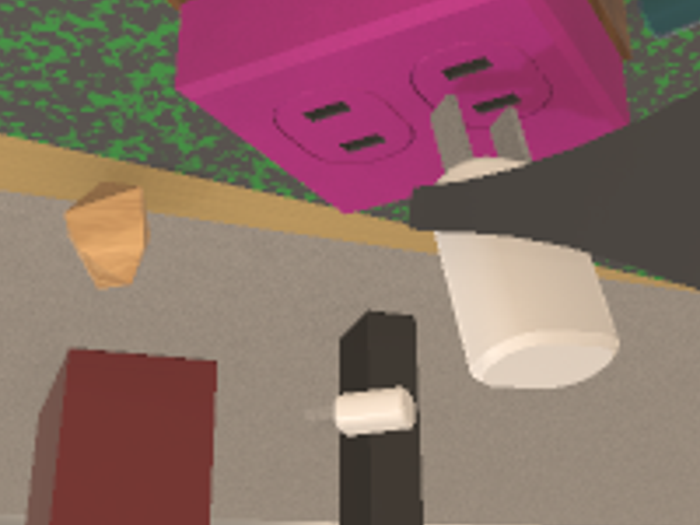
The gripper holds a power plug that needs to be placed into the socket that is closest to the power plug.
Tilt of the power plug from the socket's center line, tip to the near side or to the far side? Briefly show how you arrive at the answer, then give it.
If it were straight, the power plug would be seen about 58° from end-on
It's seen about 54° from end-on
Its tail end leans 58 - 54 = 4° to the near side, so its tip points to the far side
Answer: Far side

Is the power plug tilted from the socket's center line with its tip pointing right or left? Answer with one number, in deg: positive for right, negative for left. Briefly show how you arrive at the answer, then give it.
Tip at [472, 110]
30 mm back along its center line: [515, 256]
If it were straight, that would be at [483, 267]
The difference has a component of 33.1 px right
At about 6.18 px/mm, that's 33.1 / 6.18 = 5.4 mm
Its tail end leans asin(5.4 / 30) = 10° that way, so its tip points left
Answer: -10

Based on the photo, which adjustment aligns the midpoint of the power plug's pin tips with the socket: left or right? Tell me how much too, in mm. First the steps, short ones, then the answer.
Tip at [472, 110], socket at [482, 86]
Gap along the axis ≈ 3.3 mm
Pushed straight in, it lands at [471, 94]
Its miss has a component of 11.5 px left
Scale that way ≈ 5.71 px/mm
Offset = 11.5 / 5.71 = 2.0 mm
Answer: Right, 2.0 mm

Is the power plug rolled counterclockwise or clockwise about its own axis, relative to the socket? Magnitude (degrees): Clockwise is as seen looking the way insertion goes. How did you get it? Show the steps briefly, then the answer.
Across its tip, its midline runs from [438, 103] to [504, 117]
Matched to the socket, that would run from [454, 90] to [488, 128]
So it's rolled about 32° counterclockwise
Answer: Counterclockwise, 32°
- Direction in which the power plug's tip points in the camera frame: [-0.25, -0.83, 0.50]
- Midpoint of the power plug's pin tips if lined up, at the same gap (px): [483, 102]
